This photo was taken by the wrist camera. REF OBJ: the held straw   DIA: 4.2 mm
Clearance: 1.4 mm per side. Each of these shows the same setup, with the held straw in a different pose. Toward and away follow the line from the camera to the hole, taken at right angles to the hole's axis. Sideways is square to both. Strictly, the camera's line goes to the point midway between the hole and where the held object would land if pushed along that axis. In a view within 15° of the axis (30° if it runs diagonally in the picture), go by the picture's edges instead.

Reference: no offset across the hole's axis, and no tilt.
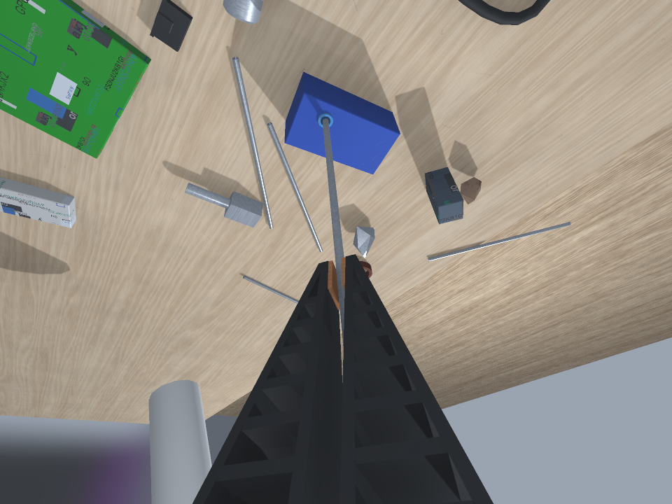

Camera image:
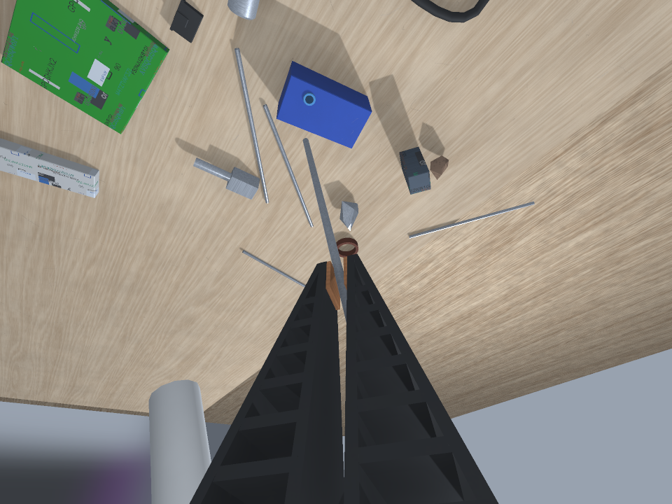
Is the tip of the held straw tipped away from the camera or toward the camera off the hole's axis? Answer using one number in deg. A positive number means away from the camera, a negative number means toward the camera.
4
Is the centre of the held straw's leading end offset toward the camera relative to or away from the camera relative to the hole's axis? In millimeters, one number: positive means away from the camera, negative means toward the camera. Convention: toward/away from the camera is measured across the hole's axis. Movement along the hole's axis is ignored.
1.5
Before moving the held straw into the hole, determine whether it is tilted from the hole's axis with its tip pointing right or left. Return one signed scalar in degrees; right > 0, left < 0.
-7
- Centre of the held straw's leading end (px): (305, 140)
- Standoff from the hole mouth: 64.4 mm

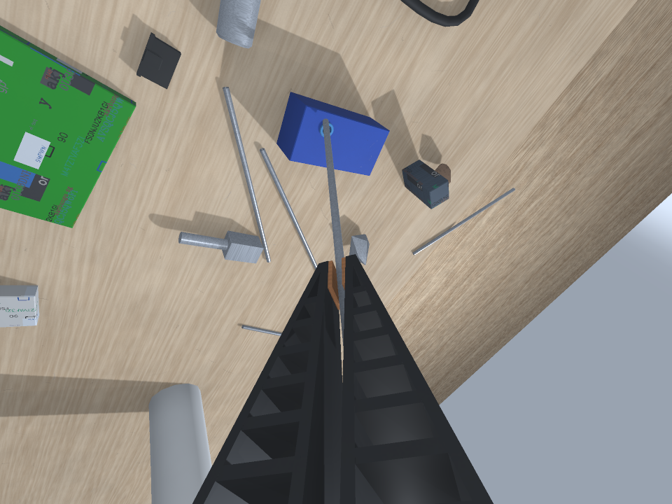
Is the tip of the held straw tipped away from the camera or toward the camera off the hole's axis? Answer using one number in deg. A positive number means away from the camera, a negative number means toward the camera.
9
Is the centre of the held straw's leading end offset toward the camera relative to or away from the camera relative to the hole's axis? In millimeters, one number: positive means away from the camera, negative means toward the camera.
-7.5
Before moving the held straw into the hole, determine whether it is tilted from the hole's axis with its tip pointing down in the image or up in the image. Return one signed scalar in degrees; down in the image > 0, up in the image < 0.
-20
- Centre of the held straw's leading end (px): (325, 121)
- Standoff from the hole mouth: 3.5 mm

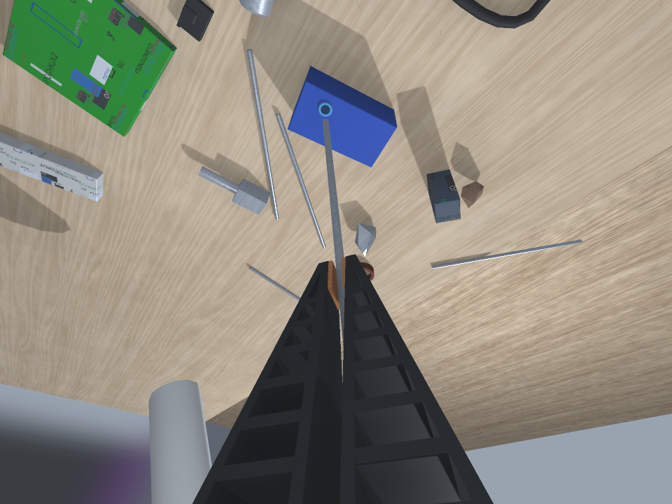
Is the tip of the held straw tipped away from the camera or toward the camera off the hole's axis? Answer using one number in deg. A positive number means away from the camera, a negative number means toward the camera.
-3
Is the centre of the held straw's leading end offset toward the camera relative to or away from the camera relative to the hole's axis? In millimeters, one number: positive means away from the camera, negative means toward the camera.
-1.6
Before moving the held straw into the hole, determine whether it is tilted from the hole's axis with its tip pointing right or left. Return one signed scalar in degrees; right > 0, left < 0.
-8
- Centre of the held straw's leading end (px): (325, 121)
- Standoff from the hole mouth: 21.8 mm

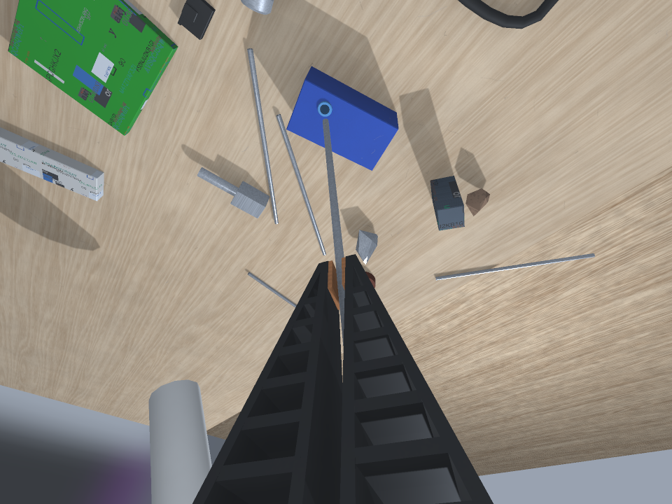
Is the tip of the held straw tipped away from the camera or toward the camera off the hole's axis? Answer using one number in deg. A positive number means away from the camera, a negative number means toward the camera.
-4
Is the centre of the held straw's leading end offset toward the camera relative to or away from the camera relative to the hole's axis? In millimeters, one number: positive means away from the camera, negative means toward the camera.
1.3
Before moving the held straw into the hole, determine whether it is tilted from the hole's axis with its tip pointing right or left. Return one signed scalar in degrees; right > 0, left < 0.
-11
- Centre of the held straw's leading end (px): (325, 121)
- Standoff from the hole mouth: 15.9 mm

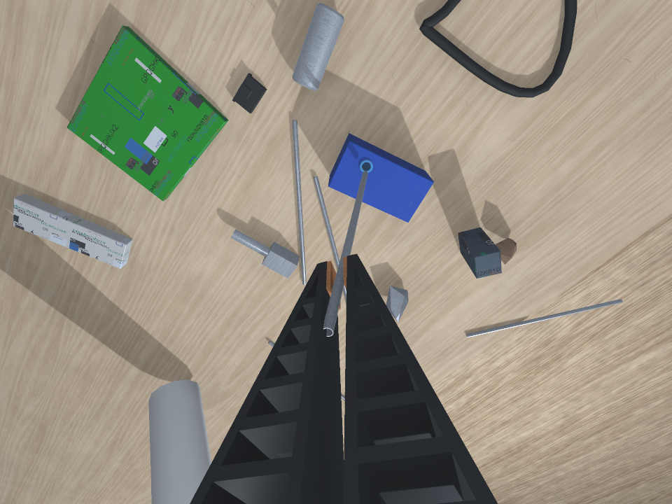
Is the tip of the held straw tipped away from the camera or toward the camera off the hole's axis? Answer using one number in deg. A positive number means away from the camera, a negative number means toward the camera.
-1
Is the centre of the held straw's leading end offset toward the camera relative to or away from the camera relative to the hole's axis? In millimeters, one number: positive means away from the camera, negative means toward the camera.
3.4
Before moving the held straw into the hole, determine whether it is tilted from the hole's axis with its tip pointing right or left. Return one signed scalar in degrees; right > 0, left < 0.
8
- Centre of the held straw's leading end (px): (365, 173)
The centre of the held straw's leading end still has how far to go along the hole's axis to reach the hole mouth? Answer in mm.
Hard to tell at this size: probably 3 to 30 mm. A closer look would settle it.

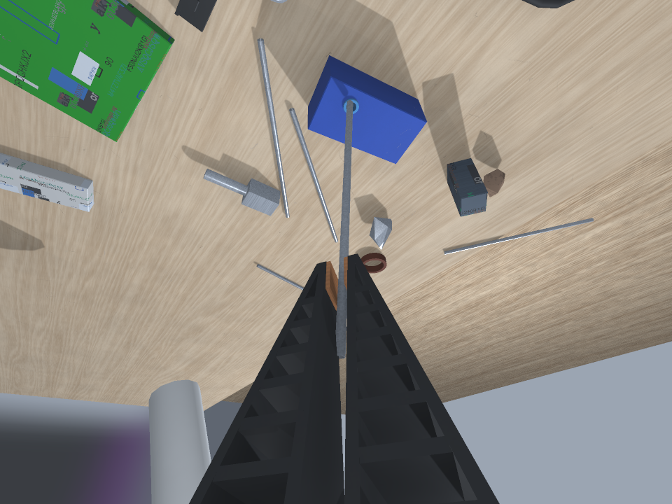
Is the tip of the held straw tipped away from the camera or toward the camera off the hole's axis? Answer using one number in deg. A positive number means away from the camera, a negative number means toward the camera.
-3
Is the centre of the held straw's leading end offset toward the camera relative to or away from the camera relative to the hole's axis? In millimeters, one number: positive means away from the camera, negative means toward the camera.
-3.9
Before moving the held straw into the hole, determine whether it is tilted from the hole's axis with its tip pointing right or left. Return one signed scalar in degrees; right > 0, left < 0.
6
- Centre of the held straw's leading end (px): (349, 103)
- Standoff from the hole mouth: 1.7 mm
